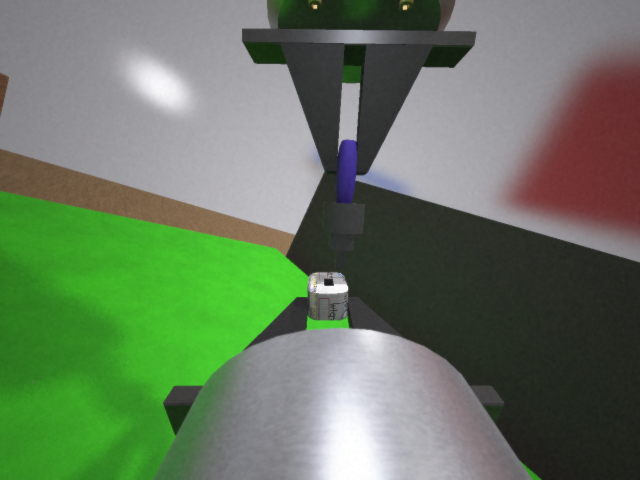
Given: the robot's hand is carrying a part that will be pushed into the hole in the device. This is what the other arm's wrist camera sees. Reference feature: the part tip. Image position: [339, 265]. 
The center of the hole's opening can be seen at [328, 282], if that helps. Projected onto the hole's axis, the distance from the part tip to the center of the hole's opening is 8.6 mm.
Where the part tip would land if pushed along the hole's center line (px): [338, 279]
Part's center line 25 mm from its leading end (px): [342, 221]
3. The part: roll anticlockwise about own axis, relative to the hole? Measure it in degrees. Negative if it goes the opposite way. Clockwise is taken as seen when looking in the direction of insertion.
1
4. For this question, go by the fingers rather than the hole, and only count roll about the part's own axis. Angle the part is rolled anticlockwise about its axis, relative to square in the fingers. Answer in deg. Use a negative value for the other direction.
5
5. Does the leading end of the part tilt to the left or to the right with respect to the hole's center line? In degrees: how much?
3° left
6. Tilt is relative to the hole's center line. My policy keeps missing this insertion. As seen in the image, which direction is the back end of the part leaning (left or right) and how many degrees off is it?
Right, 3 degrees
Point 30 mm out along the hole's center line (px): [329, 228]
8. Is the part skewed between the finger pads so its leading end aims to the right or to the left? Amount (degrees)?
0°
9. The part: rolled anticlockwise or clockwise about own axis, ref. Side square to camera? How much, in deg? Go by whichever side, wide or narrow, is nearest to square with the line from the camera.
8° anticlockwise
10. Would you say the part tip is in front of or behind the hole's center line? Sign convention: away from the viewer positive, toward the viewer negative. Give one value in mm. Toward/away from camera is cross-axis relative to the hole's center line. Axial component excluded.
3.9
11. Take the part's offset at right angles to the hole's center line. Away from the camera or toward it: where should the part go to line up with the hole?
Toward it
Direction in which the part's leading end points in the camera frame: [-0.05, 0.98, 0.18]
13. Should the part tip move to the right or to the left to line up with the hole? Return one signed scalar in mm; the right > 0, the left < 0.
-5.7
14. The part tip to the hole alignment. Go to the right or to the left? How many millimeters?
5.7 mm left
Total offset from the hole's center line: 6.9 mm
